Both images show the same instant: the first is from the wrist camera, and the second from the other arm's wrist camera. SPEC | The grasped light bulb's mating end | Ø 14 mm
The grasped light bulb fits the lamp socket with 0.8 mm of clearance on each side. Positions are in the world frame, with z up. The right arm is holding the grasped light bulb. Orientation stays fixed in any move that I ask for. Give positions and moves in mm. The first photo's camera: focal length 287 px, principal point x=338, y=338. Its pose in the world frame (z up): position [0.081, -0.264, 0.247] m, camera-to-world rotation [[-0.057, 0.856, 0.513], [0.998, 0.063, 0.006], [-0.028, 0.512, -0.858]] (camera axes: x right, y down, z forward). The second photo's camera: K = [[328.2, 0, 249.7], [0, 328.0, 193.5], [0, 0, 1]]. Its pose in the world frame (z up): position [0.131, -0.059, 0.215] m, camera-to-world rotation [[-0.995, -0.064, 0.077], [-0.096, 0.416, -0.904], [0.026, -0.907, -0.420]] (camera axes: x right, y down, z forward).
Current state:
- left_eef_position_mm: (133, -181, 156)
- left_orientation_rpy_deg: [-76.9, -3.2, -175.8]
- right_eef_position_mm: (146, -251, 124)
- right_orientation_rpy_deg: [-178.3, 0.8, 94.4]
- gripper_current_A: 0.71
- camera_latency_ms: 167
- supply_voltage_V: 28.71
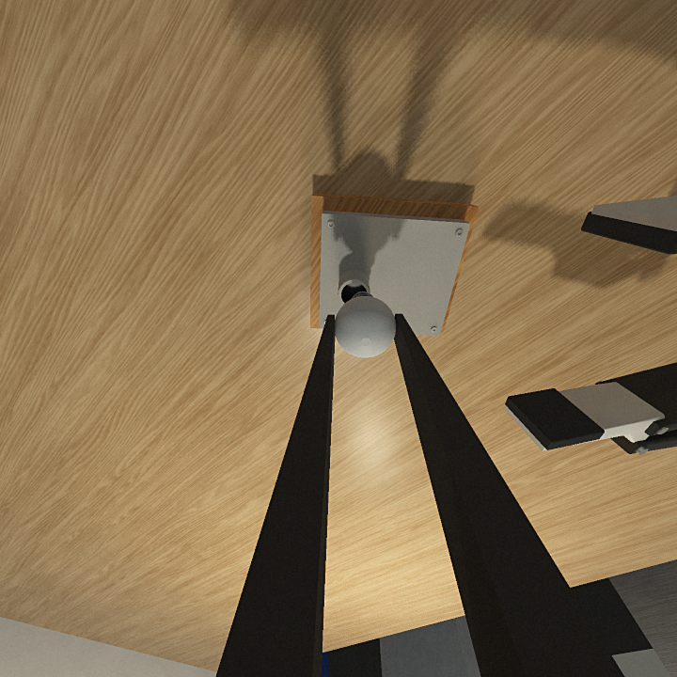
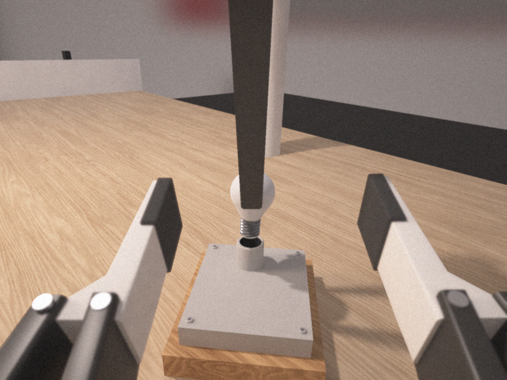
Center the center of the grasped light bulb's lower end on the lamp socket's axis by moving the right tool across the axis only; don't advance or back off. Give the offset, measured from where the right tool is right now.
(0, -5, 0)
